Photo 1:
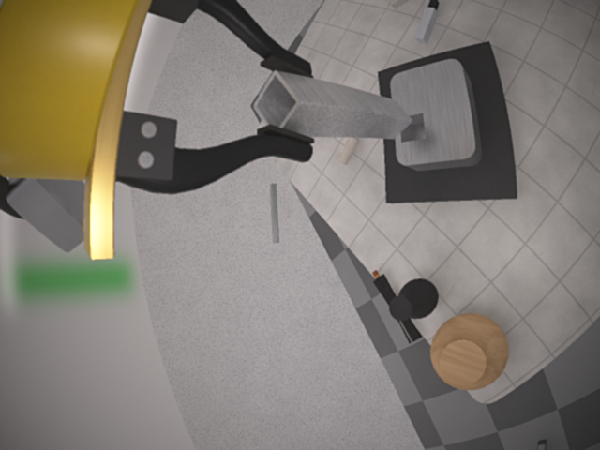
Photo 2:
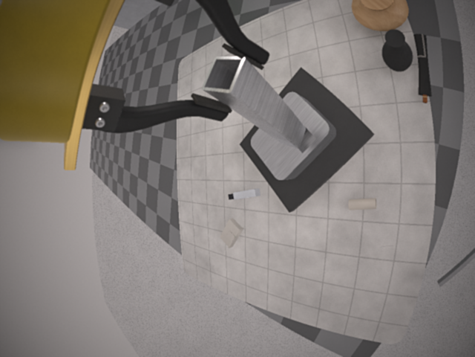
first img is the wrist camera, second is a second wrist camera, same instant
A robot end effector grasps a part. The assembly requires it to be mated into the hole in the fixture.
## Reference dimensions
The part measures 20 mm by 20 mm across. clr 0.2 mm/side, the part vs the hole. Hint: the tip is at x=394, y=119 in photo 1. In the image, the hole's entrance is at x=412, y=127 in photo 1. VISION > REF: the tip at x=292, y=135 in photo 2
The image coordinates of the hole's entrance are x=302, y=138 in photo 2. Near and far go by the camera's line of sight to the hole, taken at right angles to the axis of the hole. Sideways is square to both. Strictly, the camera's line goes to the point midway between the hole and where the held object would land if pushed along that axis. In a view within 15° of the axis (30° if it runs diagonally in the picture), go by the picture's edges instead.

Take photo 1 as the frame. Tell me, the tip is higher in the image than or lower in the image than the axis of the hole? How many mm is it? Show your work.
Tip at x=394, y=119, hole at x=412, y=127
Gap along the axis ≈ 27.4 mm
Pushed straight in, it lands at x=410, y=130
Its miss has a component of 3.0 px toward the bottom of the picture
Scale that way ≈ 1.27 px/mm
Offset = 3.0 / 1.27 = 2.4 mm
Answer: lower, 2.4 mm

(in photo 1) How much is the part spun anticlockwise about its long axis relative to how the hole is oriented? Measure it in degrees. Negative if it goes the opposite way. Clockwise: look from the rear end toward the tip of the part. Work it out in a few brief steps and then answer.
Across its tip, its midline runs from x=384, y=129 to x=403, y=109
Matched to the hole, that would run from x=381, y=122 to x=407, y=116
So it's rolled about 30° anticlockwise
Answer: 30

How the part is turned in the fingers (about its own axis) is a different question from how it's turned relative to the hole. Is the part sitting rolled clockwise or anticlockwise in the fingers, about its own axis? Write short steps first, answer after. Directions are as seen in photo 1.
Across its tip, its midline runs from x=384, y=129 to x=403, y=109
Square in the fingers, that would run from x=381, y=122 to x=407, y=116
So it's rolled about 30° anticlockwise
Answer: anticlockwise

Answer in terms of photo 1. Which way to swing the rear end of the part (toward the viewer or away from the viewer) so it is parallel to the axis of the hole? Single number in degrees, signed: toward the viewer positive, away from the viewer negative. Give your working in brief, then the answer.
Tip at x=394, y=119
50 mm back along its center line: x=354, y=112
If it were straight, that would be at x=350, y=93
The difference has a component of 11.6 px toward the viewer
At about 1.38 px/mm, that's 11.6 / 1.38 = 8.4 mm
Its rear end leans asin(8.4 / 50) = 10° that way, so its tip points away from the viewer
Answer: -10

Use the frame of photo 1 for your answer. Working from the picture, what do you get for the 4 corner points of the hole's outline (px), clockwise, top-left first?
x=399, y=118, x=423, y=112, x=425, y=138, x=401, y=142

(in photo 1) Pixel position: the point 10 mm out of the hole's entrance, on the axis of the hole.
x=406, y=123

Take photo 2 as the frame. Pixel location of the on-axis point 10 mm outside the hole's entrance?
x=298, y=137

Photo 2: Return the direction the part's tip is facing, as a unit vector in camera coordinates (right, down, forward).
[0.52, 0.12, 0.84]

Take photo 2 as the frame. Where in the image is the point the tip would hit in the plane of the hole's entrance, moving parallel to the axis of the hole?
x=305, y=138

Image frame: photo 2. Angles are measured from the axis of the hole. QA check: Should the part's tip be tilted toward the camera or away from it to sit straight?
The tip should be tilted 6° toward the camera.

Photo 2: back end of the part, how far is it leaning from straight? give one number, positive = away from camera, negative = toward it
-6°
